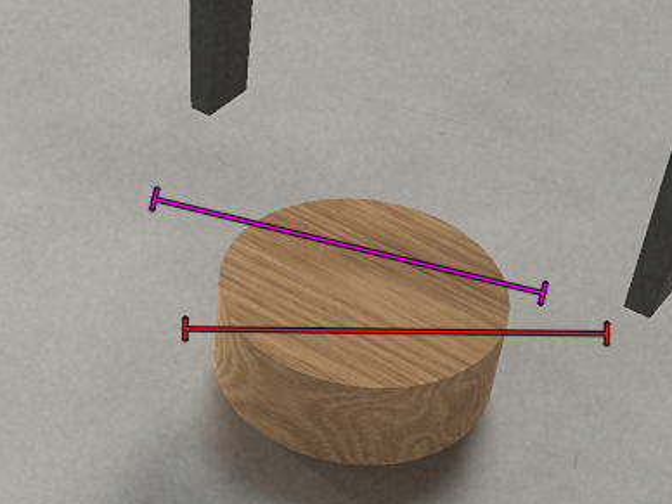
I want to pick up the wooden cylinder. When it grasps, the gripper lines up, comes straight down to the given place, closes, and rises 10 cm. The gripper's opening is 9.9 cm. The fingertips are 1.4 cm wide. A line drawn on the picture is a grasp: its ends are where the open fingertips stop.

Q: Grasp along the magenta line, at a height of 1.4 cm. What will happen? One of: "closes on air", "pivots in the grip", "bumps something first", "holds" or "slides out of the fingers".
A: slides out of the fingers
